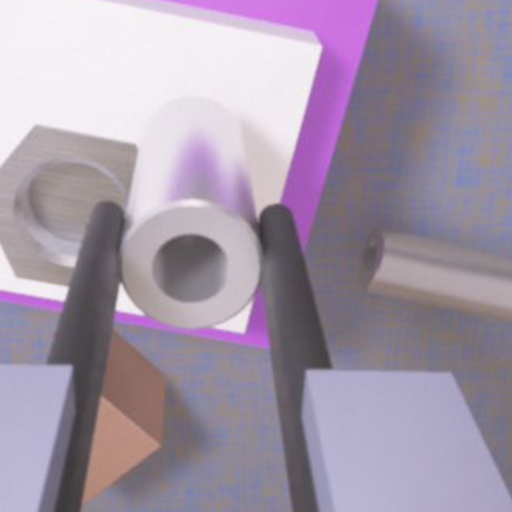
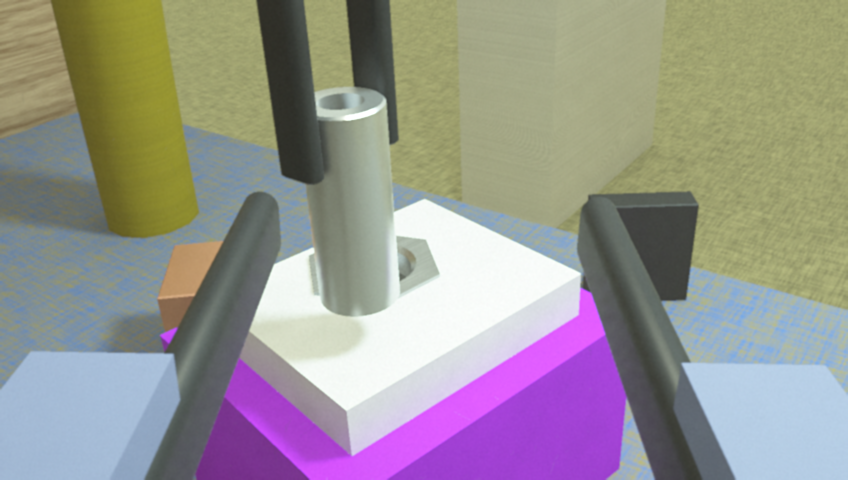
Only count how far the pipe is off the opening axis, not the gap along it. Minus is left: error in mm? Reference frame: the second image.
-5.2 mm

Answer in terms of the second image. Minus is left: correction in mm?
5.2 mm

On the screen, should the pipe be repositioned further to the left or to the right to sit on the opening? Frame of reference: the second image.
It should be repositioned further to the right.

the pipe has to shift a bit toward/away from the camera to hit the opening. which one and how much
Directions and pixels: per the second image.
away, 39.3 mm

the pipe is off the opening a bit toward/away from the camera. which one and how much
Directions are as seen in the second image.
toward, 39.3 mm
